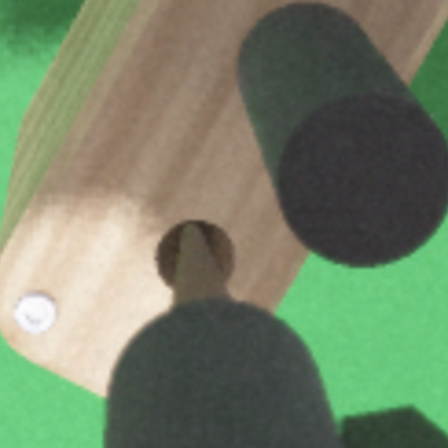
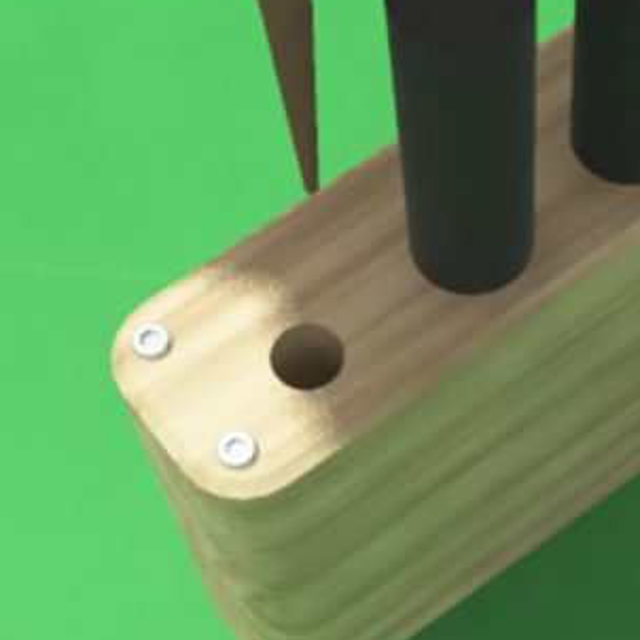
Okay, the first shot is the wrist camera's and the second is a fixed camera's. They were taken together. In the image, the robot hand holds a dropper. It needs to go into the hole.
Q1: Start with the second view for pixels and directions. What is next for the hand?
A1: Swing the dropper's rear end 4° closer to the camera, pivoting on its tip. Shift the dropper 0.0039 m left and 0.0076 m closer to the camera. Then push it straight in.
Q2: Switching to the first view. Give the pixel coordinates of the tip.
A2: x=191, y=232
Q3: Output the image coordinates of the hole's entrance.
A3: x=195, y=258
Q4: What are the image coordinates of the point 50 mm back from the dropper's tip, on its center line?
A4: x=215, y=406
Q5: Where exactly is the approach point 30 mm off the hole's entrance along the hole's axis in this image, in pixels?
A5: x=213, y=366
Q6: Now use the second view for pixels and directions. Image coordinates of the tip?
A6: x=311, y=188
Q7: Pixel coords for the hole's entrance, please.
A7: x=307, y=356
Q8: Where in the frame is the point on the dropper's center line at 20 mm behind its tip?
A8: x=292, y=47
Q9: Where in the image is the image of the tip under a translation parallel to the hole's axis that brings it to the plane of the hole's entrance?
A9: x=330, y=287
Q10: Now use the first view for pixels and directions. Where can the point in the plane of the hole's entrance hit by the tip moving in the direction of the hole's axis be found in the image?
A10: x=182, y=176
